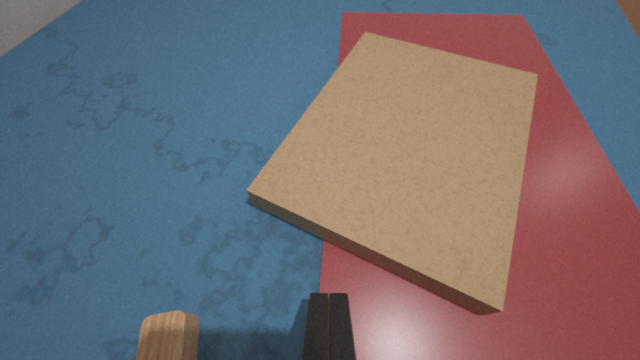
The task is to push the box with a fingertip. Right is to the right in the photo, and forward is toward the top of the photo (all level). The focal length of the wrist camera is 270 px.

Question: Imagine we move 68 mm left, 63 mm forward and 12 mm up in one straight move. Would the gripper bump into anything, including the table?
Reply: No.

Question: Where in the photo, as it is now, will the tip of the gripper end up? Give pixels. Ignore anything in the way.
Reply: (222, 198)

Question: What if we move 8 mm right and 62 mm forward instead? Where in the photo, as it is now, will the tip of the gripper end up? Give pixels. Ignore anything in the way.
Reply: (338, 206)
